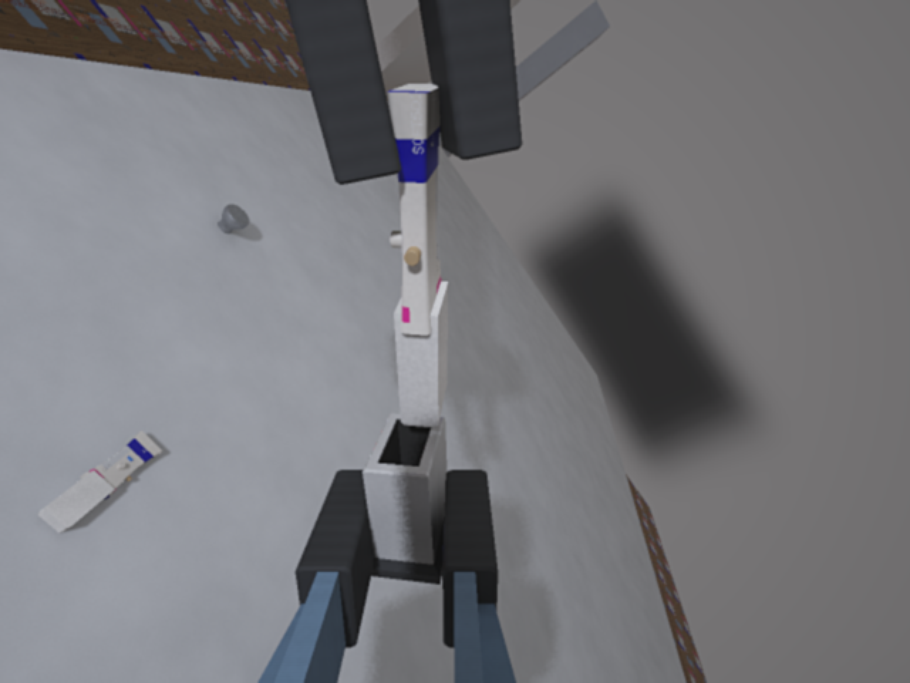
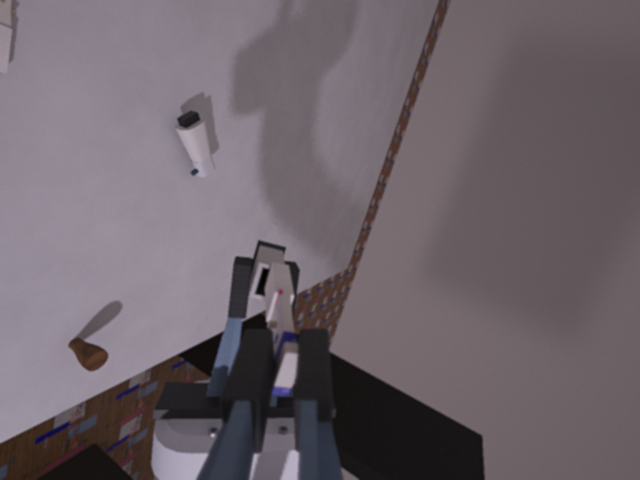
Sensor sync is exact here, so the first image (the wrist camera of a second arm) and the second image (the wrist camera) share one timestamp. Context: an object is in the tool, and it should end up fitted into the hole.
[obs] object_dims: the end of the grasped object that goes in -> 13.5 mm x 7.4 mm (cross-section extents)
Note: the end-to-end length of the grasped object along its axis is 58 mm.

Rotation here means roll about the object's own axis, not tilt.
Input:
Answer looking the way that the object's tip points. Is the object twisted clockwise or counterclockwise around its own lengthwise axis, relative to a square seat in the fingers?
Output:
Clockwise
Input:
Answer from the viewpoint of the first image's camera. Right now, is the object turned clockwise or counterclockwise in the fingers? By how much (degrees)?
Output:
Clockwise, 17.3°
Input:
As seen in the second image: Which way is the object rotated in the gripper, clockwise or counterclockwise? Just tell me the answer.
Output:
Clockwise
